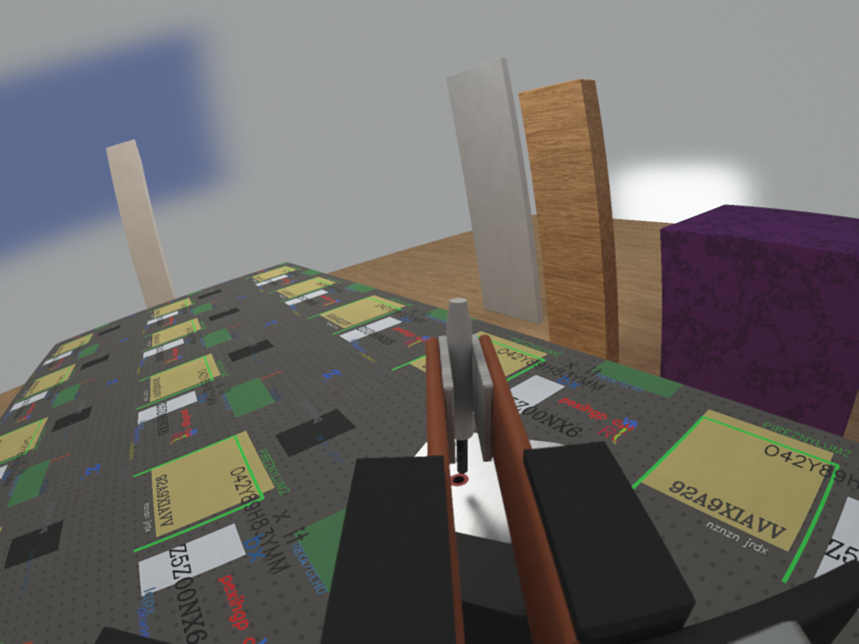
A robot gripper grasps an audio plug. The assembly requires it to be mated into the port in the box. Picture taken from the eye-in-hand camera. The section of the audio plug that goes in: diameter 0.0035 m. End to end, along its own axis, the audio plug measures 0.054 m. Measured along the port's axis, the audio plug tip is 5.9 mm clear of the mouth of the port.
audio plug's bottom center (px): (462, 471)
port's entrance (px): (458, 479)
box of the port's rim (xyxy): [452, 476, 464, 483]
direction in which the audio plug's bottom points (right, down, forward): [0.05, 0.94, 0.33]
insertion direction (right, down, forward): [0.17, 0.92, 0.34]
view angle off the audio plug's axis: 52 degrees
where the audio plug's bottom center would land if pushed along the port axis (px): (465, 485)
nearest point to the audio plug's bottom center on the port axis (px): (456, 465)

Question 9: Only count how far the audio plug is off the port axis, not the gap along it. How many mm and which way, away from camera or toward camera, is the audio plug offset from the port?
4 mm toward the camera.

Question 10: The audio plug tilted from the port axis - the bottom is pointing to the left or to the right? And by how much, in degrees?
7 degrees left

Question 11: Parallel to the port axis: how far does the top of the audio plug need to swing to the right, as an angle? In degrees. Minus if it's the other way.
-7

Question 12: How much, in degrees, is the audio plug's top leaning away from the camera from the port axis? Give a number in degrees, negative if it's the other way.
1
